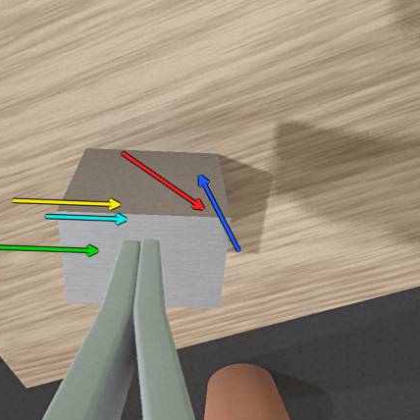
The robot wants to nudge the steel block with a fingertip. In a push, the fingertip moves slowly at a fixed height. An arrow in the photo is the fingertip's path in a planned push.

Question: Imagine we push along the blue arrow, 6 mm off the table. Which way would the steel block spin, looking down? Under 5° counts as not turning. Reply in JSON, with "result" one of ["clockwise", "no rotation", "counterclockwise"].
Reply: {"result": "counterclockwise"}

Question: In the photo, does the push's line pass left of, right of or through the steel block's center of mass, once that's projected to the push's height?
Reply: Right of it

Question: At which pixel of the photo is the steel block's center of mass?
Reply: [148, 222]

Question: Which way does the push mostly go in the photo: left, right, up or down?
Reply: up

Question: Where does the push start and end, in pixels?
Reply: From [238, 250] to [200, 176]
